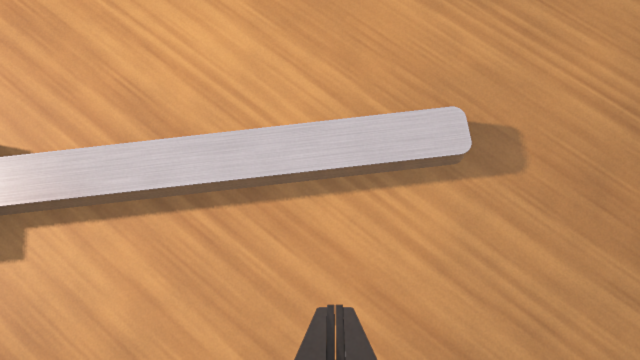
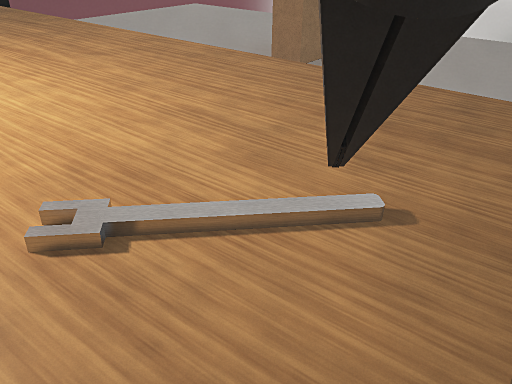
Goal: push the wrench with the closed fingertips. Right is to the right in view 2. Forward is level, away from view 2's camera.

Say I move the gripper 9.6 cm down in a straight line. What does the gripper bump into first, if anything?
The table
